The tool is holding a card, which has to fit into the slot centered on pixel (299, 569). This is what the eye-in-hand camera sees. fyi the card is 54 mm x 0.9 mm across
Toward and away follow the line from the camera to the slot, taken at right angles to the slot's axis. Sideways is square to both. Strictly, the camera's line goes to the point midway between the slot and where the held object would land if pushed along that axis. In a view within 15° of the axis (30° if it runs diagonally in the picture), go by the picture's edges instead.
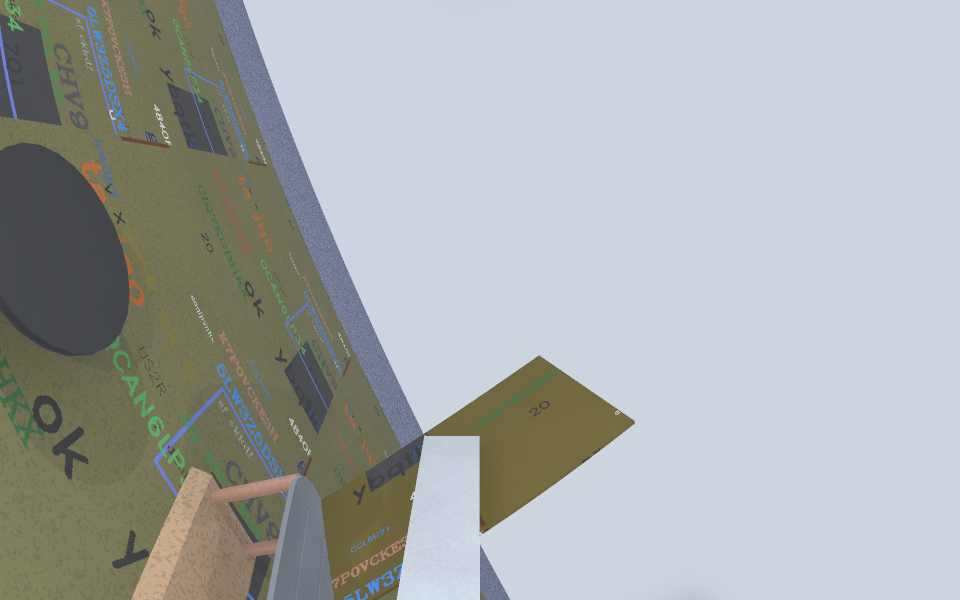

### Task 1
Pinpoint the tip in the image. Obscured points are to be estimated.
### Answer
(328, 552)
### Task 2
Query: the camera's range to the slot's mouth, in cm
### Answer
15.2 cm
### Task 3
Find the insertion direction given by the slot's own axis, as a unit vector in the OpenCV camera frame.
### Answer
[-0.96, 0.26, -0.08]
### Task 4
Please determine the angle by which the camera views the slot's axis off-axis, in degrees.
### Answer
68 deg
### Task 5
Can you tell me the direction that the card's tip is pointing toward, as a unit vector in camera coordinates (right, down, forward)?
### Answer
[-0.82, 0.54, -0.17]
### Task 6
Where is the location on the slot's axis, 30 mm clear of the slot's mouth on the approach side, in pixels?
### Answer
(401, 549)
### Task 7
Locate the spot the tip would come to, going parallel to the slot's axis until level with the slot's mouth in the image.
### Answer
(301, 557)
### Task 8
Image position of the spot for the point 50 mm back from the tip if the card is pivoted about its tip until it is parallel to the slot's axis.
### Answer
(501, 511)
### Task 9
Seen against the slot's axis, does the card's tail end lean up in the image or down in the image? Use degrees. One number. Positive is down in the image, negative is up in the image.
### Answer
-19
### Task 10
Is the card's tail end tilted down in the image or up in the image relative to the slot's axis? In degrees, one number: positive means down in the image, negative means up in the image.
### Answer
-19
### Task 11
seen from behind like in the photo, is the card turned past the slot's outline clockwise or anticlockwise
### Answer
clockwise
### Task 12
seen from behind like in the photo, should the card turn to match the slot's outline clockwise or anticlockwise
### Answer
anticlockwise
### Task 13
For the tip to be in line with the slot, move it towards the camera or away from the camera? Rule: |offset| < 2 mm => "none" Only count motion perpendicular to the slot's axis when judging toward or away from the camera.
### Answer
Towards
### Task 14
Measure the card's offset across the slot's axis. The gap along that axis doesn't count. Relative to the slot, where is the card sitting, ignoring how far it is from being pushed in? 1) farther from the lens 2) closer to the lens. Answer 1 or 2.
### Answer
1
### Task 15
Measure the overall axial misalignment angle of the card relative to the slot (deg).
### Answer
19 deg
